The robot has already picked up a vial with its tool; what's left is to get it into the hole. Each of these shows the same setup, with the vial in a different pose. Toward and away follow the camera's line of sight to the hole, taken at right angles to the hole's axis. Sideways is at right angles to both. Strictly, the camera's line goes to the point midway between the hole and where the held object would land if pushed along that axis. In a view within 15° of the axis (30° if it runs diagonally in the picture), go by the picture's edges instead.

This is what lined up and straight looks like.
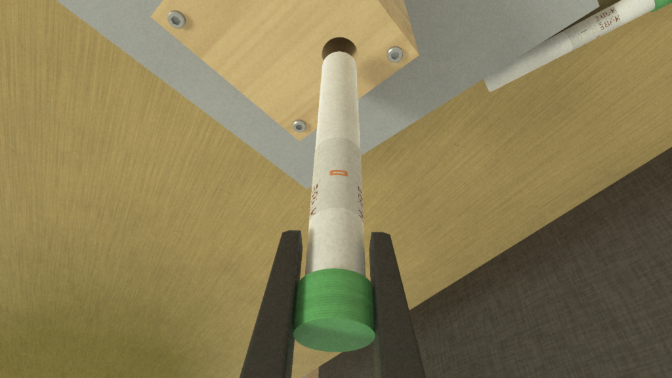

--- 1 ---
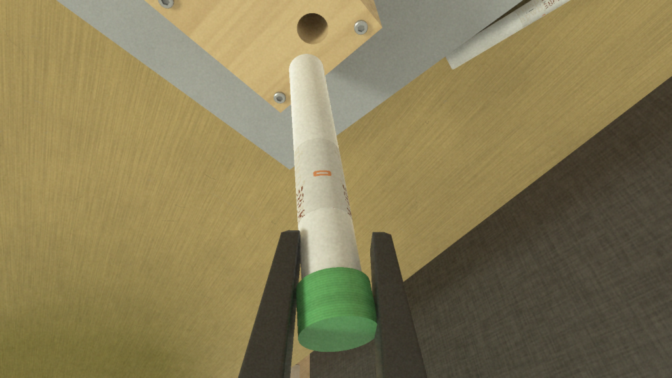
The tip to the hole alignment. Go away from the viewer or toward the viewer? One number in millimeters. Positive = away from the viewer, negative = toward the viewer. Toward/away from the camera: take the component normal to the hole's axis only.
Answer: 1

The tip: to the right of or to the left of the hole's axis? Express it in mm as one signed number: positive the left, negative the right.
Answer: 2

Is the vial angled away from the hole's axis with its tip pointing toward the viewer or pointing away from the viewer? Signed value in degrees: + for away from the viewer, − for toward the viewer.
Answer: 0
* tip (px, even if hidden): [306, 68]
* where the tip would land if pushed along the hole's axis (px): [306, 27]

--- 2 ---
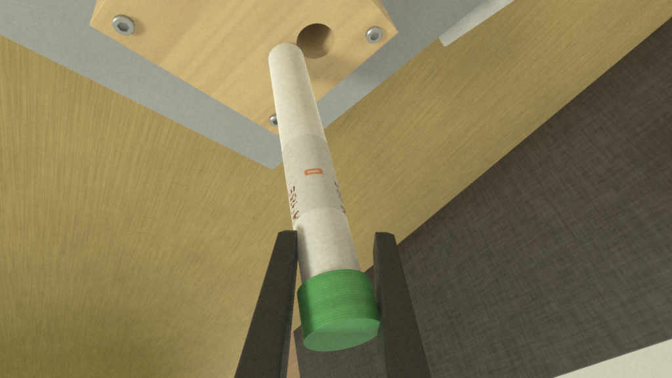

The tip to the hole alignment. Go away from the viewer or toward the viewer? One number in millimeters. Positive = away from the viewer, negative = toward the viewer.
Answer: -2

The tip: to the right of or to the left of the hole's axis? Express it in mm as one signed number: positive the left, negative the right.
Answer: 10

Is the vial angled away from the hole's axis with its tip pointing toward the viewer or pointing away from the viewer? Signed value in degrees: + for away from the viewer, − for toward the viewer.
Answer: 5
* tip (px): [286, 58]
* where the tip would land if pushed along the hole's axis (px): [285, 56]

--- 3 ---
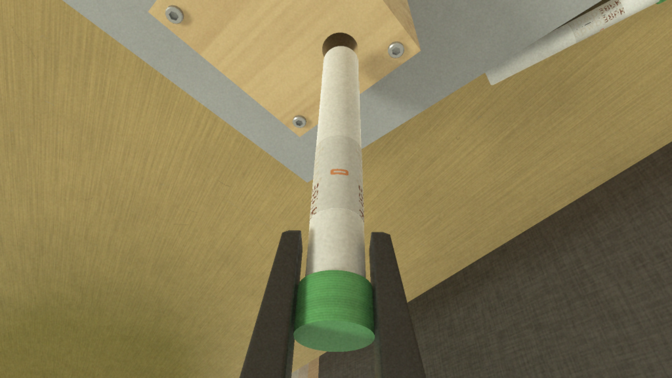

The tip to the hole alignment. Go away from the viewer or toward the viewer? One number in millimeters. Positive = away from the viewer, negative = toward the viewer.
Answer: 0

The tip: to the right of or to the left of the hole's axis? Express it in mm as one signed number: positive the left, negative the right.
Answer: 0

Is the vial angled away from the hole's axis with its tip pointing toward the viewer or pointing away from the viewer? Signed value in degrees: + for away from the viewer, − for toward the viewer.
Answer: 0
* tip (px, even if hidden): [340, 61]
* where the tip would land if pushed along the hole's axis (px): [341, 49]

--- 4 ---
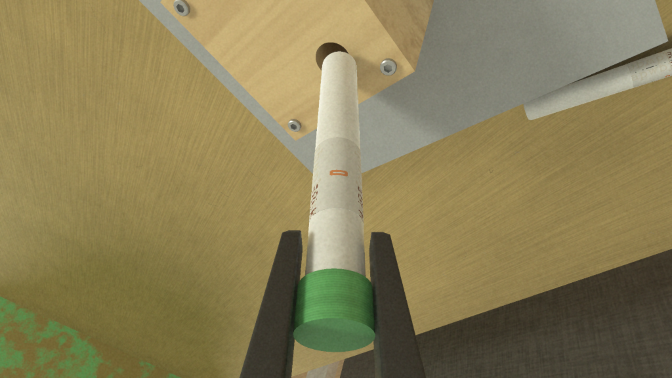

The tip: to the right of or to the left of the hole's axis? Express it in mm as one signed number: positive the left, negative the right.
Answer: -3

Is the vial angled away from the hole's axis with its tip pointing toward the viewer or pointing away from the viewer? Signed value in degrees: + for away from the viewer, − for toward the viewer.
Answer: 7
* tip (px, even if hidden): [339, 66]
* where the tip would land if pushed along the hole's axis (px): [341, 62]

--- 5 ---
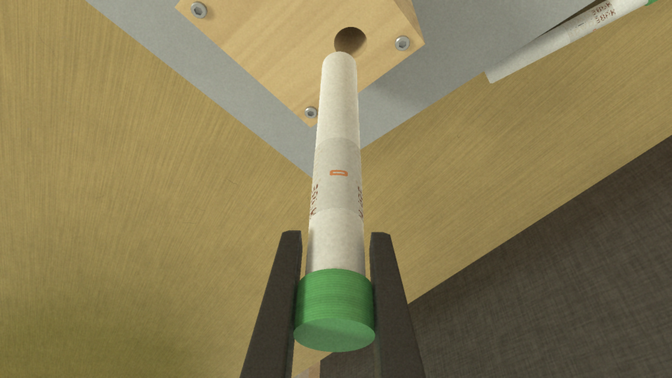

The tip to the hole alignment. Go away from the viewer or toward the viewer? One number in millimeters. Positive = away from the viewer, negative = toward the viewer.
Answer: 1

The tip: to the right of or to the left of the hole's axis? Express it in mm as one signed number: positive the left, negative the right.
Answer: 4

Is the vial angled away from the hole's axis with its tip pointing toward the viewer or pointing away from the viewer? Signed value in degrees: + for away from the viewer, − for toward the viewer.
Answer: 0
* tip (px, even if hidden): [339, 66]
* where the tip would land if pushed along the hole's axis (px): [339, 39]

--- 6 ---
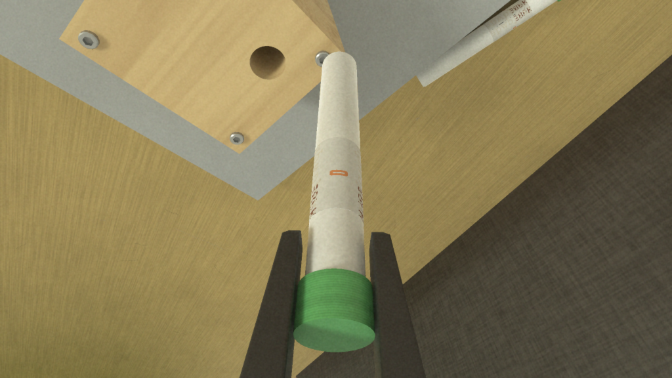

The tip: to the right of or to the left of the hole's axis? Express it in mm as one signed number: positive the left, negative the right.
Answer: -21
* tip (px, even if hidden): [339, 66]
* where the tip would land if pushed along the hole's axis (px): [335, 54]
